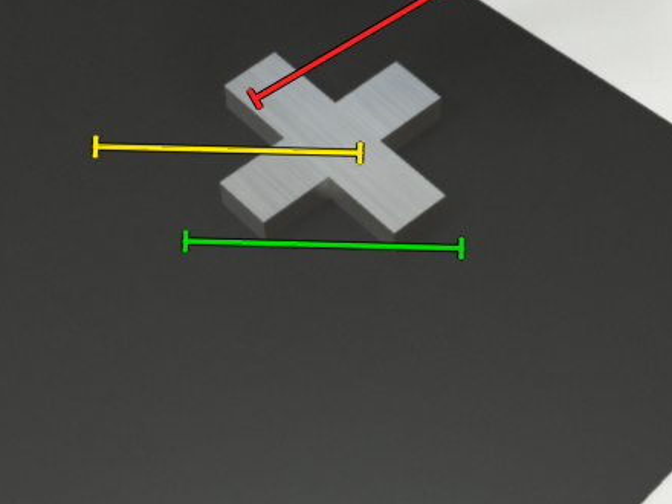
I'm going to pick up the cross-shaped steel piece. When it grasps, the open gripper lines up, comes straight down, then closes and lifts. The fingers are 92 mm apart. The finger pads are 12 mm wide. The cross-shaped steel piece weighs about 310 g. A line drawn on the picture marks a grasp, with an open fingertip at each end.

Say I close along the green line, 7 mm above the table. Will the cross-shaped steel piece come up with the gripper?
No.
